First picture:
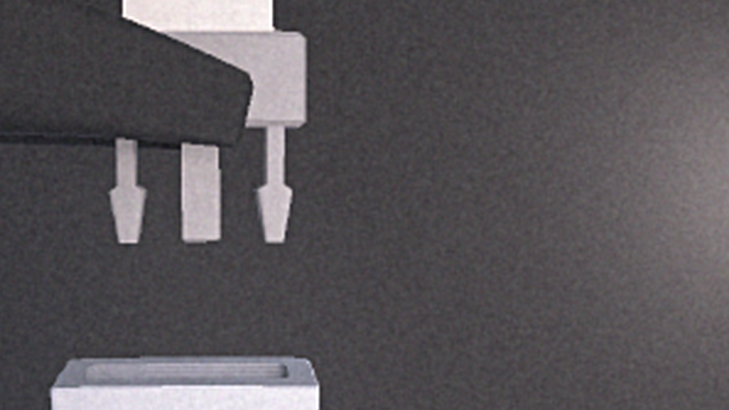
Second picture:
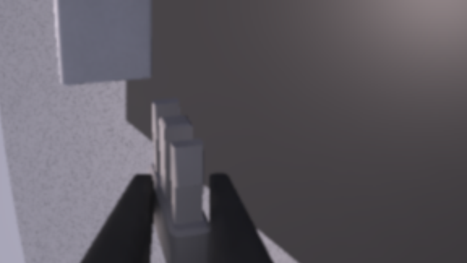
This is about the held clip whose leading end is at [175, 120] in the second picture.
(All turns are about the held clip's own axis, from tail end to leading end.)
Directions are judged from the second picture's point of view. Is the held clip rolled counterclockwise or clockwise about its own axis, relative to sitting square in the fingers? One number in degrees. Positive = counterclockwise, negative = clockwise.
15

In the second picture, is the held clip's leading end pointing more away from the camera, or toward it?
Toward
